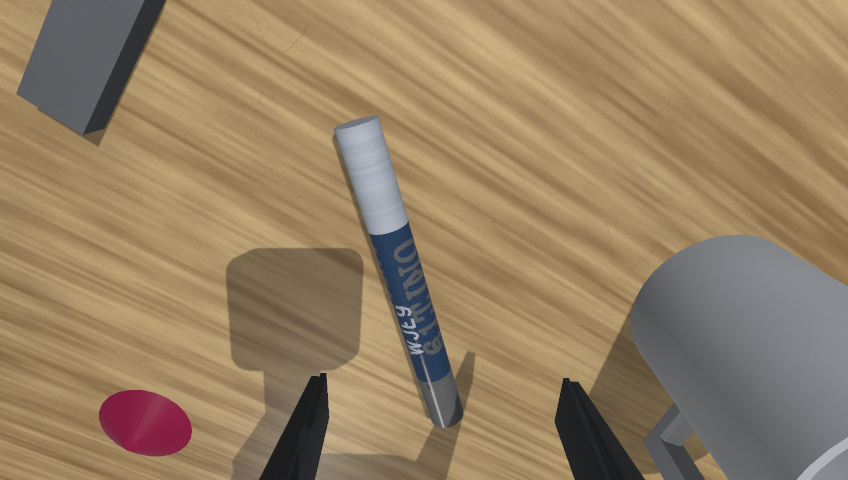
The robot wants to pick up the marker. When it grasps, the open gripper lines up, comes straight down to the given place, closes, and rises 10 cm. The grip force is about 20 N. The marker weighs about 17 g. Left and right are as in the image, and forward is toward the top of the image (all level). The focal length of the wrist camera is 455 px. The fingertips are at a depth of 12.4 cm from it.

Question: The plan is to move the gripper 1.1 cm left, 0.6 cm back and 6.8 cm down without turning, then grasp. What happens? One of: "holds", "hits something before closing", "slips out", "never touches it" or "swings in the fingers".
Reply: holds

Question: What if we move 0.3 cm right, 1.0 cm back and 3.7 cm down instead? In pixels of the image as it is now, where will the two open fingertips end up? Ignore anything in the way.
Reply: [358, 342] and [534, 346]

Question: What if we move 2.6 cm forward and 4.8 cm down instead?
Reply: [346, 234] and [528, 239]

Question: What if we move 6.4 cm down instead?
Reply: [357, 278] and [513, 283]

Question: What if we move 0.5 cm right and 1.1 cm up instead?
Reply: [339, 425] and [588, 430]
